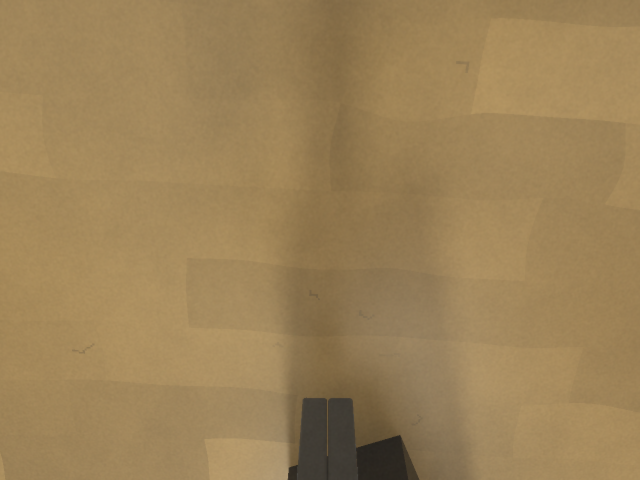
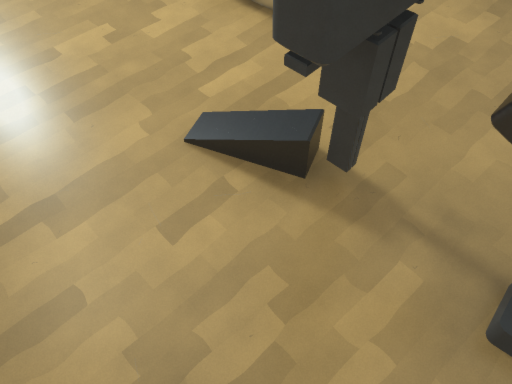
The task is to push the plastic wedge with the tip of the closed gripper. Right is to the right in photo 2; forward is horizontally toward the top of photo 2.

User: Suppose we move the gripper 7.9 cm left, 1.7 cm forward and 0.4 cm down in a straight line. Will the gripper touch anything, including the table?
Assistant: Yes
